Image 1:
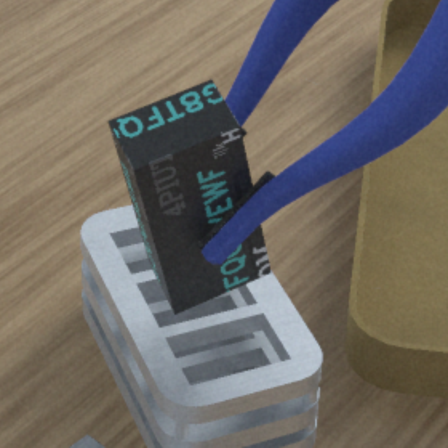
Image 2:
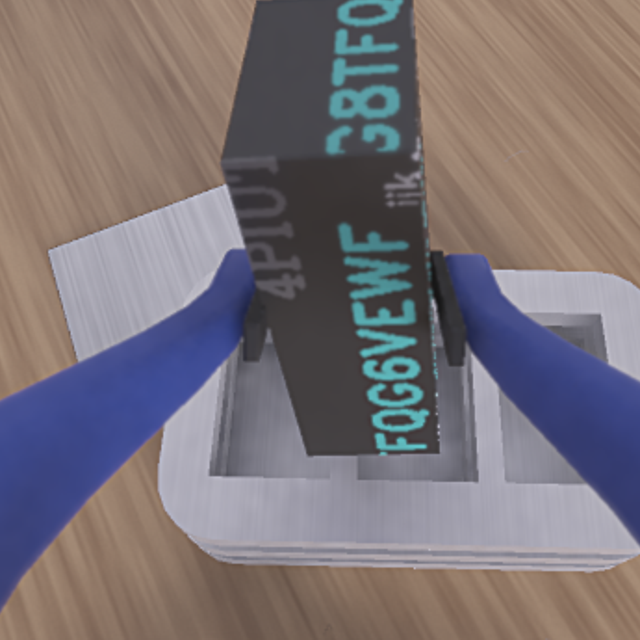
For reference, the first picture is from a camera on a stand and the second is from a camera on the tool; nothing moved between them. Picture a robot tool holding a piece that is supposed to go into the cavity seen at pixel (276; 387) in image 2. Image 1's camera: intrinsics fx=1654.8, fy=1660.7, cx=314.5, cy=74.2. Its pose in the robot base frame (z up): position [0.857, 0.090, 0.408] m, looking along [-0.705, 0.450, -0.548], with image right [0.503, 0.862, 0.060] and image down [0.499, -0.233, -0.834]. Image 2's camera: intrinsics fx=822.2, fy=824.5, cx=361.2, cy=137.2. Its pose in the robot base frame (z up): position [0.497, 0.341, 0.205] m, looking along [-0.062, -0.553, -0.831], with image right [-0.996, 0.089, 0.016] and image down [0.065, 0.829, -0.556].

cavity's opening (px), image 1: (227, 348)
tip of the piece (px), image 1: (210, 270)
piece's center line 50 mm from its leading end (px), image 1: (185, 169)
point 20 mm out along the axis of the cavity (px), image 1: (229, 301)
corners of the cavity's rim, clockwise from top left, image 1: (164, 337), (263, 313), (291, 359), (190, 385)
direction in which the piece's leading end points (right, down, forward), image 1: [0.11, 0.70, 0.71]
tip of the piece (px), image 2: (374, 368)
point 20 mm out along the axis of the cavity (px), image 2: (268, 354)
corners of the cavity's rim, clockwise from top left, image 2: (227, 305), (336, 307), (330, 479), (208, 476)
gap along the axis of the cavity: 17 mm
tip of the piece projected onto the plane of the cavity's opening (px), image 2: (372, 395)
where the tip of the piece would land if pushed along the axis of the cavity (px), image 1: (209, 309)
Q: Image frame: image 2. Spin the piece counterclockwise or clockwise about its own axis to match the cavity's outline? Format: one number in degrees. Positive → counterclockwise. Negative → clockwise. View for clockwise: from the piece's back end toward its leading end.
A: 0
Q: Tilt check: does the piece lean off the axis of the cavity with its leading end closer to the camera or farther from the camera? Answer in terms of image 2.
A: closer
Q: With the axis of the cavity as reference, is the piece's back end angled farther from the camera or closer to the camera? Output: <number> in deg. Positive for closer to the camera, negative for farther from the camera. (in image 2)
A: -15
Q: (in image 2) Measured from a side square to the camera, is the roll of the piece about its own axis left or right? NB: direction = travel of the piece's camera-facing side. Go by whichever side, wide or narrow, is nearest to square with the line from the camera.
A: left
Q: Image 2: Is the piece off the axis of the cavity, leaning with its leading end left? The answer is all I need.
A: no
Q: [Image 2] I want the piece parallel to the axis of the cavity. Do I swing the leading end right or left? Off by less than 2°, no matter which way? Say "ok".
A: left
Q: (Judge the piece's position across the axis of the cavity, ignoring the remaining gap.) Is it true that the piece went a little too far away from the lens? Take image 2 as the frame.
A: No
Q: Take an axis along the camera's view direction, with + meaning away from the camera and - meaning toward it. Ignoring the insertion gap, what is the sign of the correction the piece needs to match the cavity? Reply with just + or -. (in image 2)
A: +
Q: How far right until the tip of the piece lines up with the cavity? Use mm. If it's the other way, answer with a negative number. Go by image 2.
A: -20
